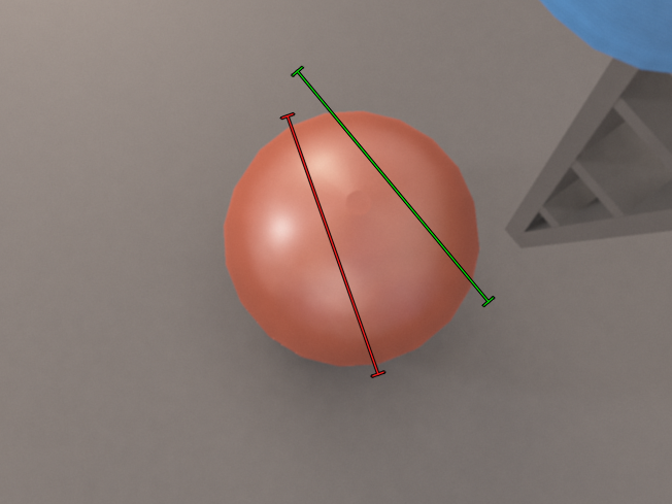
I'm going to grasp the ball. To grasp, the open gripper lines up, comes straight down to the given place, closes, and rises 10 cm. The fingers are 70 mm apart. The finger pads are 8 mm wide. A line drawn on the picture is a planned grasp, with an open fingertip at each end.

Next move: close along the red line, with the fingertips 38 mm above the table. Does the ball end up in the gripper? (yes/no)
yes
